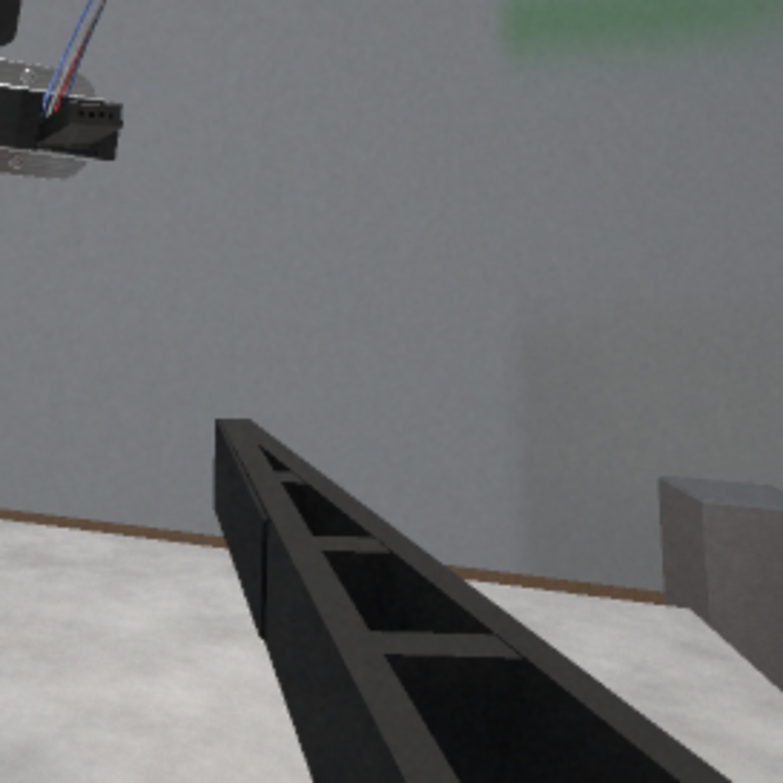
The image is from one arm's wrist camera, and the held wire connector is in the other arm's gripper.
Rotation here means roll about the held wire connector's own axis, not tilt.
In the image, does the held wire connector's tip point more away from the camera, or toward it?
toward
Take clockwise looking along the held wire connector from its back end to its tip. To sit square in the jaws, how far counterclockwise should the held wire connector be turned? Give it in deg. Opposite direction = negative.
+5
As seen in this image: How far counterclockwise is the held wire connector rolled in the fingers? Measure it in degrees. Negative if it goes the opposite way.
+5
